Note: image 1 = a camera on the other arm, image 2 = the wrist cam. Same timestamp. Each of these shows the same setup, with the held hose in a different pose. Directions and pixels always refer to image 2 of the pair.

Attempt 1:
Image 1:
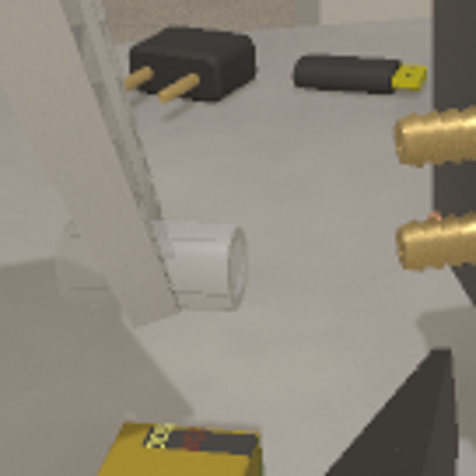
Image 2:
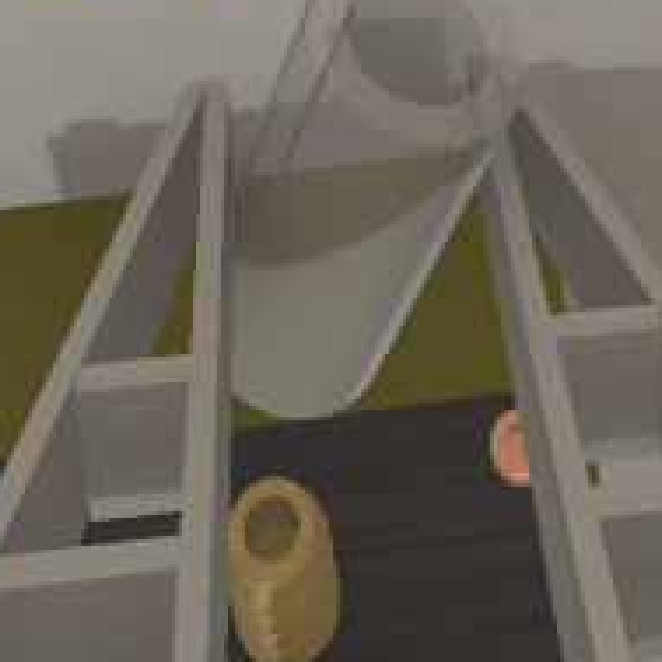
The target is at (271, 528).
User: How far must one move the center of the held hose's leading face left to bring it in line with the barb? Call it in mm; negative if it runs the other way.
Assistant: 5
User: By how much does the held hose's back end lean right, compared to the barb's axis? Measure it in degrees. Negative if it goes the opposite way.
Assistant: 21
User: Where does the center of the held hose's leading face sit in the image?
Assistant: (290, 310)

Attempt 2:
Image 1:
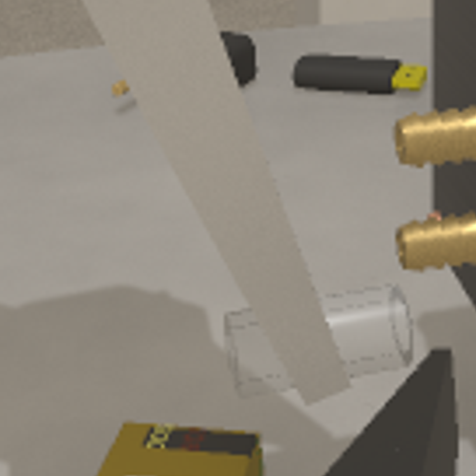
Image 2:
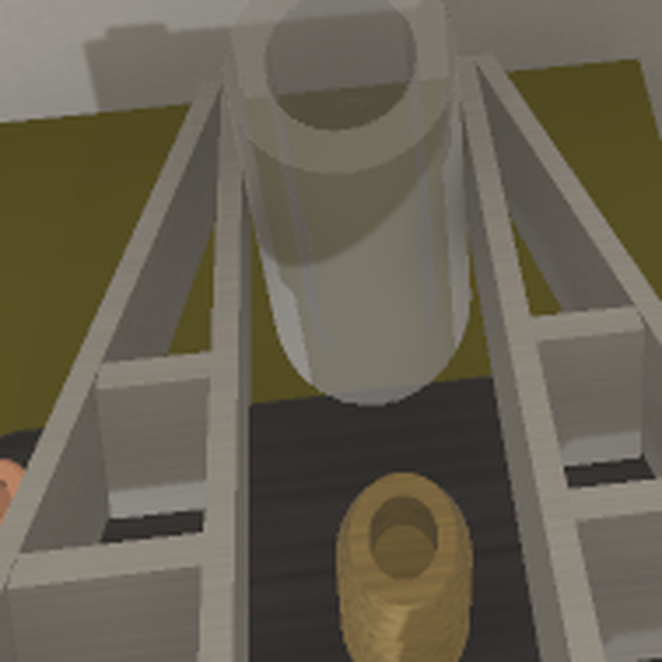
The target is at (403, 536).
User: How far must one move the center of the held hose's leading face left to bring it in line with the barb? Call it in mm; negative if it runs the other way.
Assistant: -2
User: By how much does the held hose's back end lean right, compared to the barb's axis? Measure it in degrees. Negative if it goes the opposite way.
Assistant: -2
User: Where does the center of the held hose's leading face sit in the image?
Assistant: (372, 293)

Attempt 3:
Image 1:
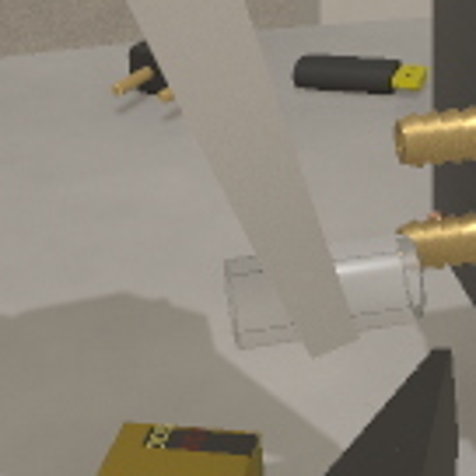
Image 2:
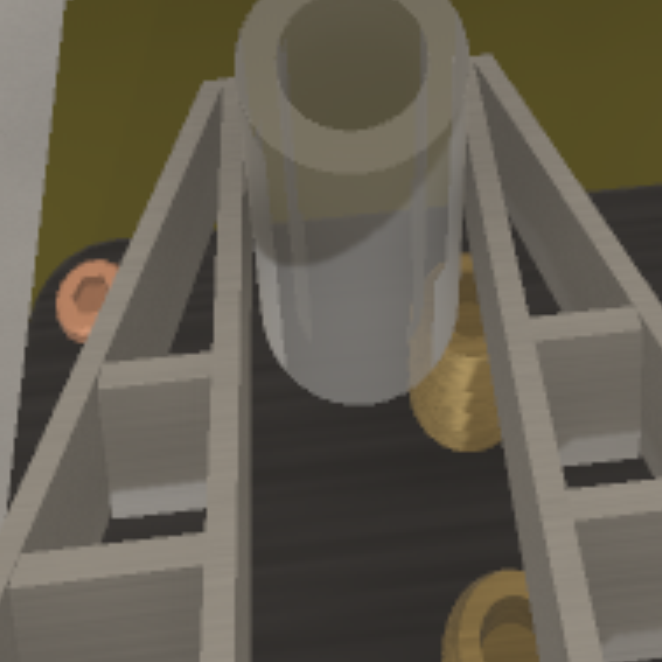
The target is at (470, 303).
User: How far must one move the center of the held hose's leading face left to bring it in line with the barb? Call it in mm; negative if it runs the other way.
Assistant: -8
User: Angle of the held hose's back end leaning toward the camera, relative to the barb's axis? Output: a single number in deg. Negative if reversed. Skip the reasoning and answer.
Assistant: 0
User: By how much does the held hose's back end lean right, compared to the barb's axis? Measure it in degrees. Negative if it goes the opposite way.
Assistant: 0
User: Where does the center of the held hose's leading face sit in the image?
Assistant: (359, 294)
